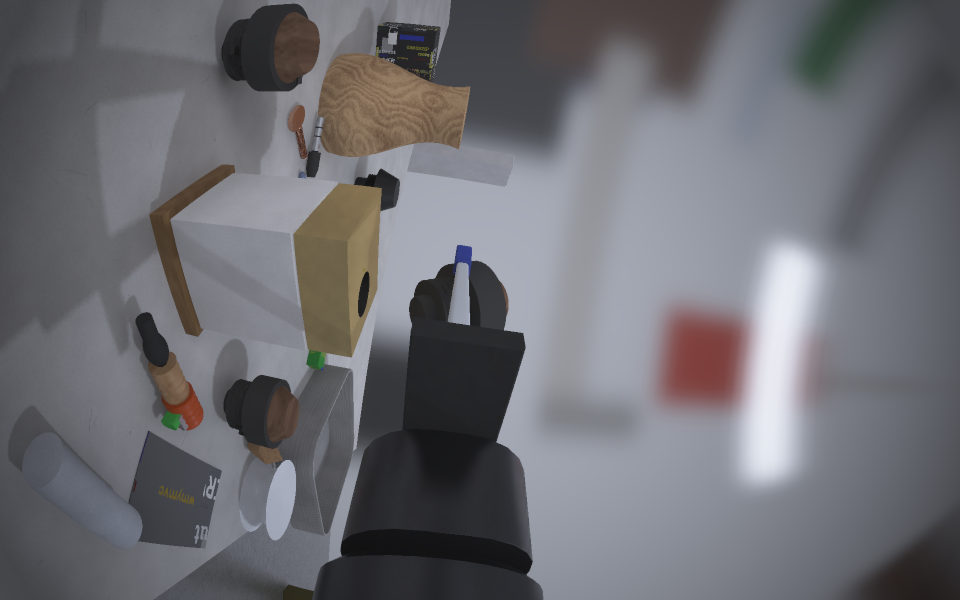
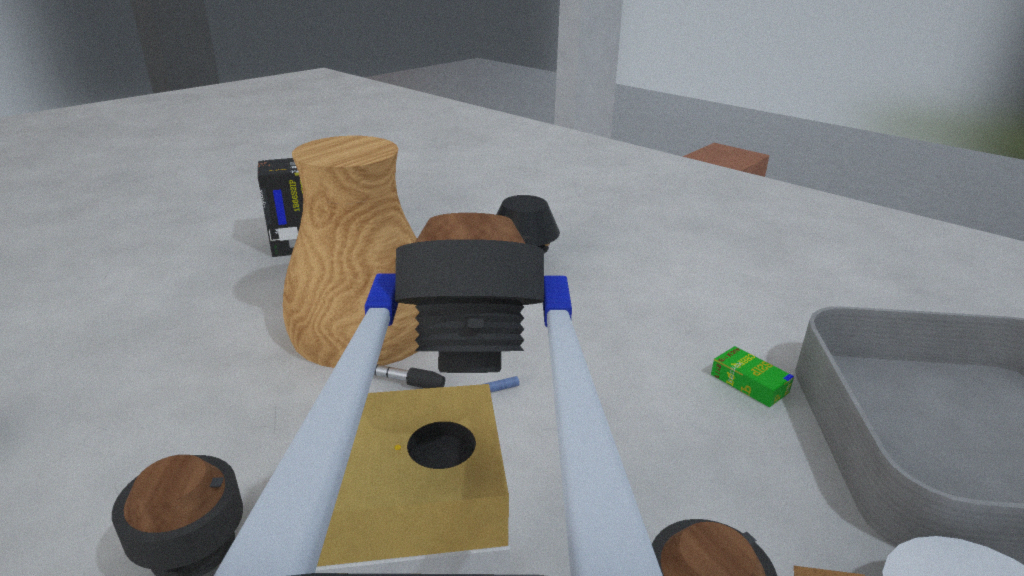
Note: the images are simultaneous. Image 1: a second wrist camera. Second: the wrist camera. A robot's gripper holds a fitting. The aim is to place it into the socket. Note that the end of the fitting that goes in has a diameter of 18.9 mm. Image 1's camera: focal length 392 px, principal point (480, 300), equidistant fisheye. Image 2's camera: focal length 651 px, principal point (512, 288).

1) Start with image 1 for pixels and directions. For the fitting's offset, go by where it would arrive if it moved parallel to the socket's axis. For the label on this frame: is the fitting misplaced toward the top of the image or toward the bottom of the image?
Bottom

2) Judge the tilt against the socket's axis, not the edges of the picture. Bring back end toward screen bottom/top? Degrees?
Toward screen bottom, 18°

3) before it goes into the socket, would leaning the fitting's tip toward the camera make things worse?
yes

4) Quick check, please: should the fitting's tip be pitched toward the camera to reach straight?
No

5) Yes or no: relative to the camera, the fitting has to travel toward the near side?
Yes

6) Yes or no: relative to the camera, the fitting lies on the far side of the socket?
Yes
